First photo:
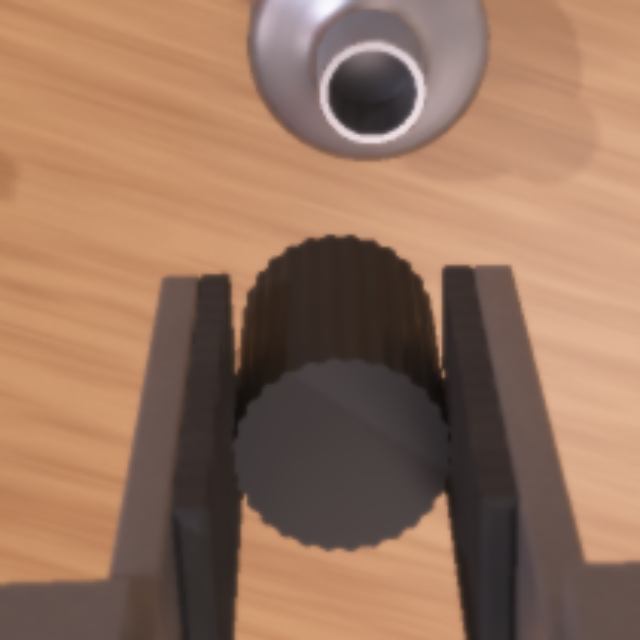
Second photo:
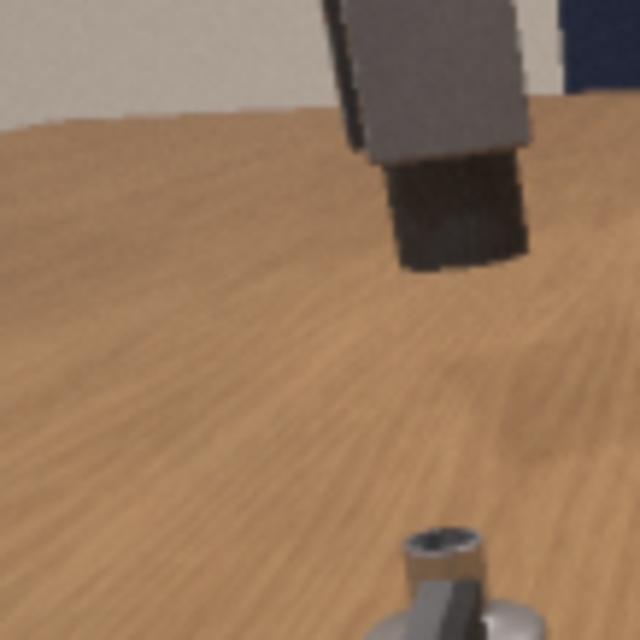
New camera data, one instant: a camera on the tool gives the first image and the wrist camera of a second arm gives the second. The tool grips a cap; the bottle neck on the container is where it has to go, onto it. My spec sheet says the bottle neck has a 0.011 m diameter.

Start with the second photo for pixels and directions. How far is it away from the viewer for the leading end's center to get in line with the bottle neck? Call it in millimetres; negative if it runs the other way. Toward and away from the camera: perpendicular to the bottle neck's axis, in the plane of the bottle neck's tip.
+3.1
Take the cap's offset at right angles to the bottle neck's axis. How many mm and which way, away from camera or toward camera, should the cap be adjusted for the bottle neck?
3.1 mm away from the camera.
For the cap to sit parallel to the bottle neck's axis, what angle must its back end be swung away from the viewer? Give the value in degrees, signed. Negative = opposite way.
0
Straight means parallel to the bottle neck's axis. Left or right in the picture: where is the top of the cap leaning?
Left
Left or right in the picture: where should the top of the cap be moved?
Right
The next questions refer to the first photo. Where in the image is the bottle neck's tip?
(372, 93)
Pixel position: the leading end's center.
(337, 323)
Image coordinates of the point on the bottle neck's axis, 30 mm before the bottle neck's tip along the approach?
(382, 216)
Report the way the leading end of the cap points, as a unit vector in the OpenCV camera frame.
[-0.01, -0.49, 0.87]
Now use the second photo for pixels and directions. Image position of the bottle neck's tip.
(442, 539)
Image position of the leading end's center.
(465, 258)
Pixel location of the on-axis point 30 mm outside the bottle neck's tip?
(412, 312)
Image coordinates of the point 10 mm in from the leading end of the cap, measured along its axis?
(451, 172)
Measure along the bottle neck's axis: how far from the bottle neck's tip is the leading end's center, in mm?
36.5 mm
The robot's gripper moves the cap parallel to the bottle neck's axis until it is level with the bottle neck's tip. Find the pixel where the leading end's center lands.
(497, 540)
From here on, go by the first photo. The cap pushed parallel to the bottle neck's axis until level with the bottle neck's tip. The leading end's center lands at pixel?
(333, 158)
